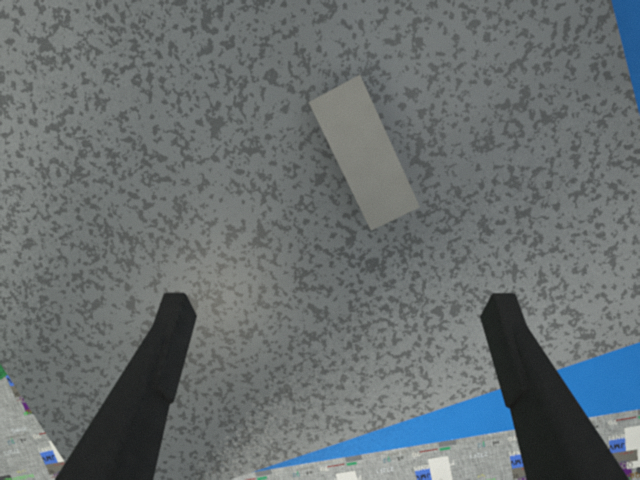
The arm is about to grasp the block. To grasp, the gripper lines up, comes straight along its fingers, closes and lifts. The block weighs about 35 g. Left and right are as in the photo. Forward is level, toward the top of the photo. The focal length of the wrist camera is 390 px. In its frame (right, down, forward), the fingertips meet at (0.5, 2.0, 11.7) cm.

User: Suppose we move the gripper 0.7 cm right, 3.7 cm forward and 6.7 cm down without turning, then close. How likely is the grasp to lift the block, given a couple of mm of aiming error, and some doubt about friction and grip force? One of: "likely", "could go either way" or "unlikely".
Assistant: could go either way

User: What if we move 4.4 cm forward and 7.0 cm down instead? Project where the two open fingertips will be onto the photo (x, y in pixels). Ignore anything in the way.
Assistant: (240, 155) and (435, 152)

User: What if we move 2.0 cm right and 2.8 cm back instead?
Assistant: (259, 386) and (540, 389)
